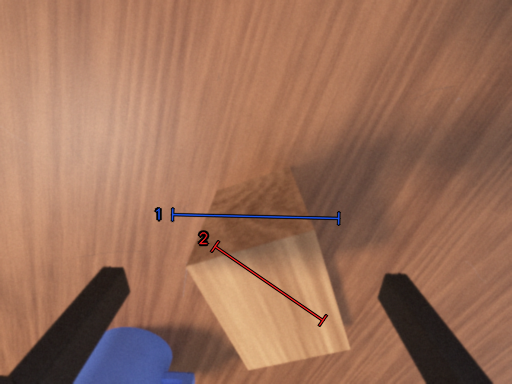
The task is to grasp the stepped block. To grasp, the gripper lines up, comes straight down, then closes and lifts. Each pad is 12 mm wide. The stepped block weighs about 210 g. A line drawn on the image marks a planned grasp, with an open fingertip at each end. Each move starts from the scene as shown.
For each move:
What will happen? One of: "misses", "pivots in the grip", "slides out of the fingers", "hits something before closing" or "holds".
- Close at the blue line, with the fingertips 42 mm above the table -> slides out of the fingers
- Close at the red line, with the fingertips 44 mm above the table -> hits something before closing
